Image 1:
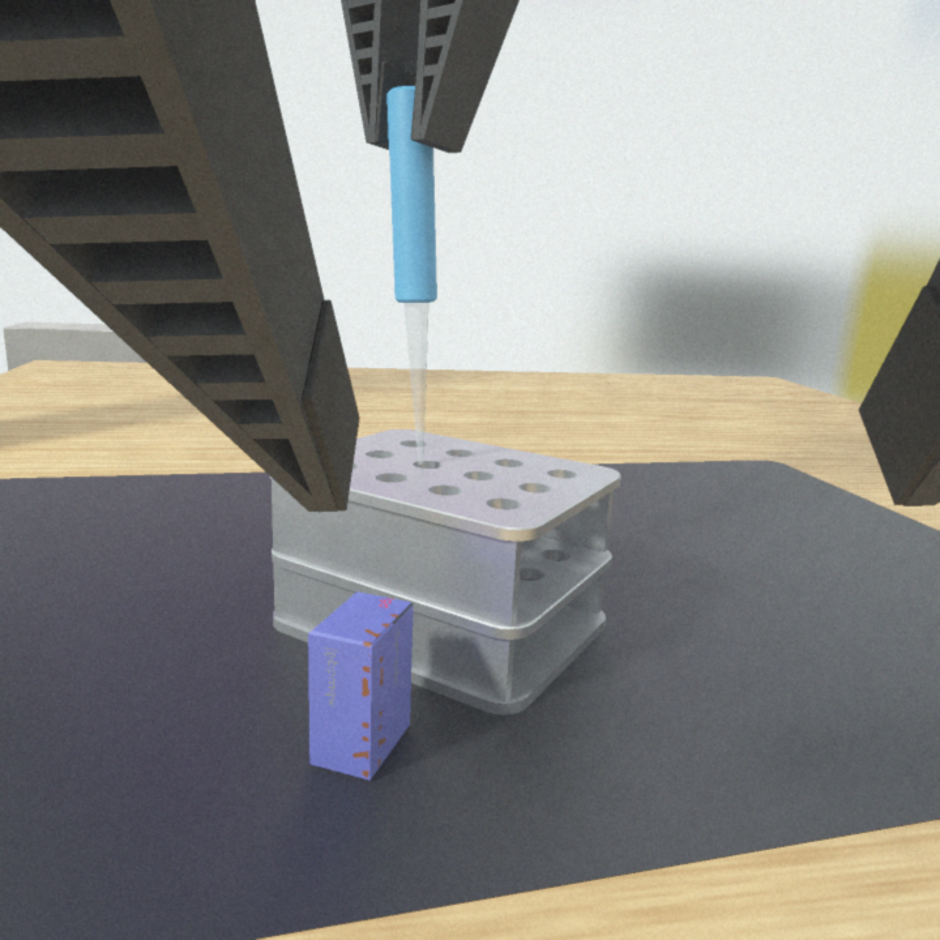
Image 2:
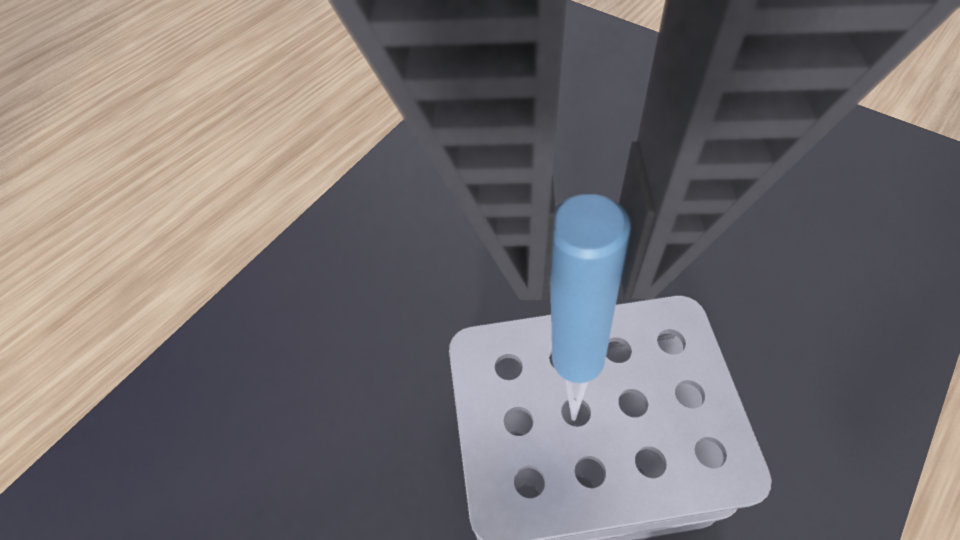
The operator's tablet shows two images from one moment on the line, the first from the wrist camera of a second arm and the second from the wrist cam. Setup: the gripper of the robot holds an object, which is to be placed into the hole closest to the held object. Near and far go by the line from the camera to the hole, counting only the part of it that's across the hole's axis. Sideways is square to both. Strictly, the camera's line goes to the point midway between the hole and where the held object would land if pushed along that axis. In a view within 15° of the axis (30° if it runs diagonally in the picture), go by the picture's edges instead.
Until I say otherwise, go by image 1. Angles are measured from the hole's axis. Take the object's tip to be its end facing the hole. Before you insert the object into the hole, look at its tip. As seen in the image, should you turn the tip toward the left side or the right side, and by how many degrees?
The left side, 3 degrees
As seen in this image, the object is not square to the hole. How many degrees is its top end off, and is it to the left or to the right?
3 degrees, to the left
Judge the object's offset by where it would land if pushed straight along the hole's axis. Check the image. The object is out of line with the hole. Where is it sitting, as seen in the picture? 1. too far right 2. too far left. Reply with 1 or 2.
2
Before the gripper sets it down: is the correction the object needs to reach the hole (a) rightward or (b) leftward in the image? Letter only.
a
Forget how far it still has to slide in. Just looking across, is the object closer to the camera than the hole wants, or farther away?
closer
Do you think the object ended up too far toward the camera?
Yes
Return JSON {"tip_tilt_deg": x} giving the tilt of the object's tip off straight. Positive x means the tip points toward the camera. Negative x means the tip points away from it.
{"tip_tilt_deg": 2}
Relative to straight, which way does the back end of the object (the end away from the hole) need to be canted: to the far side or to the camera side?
Camera side
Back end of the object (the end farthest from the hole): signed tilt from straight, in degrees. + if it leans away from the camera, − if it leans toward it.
2°
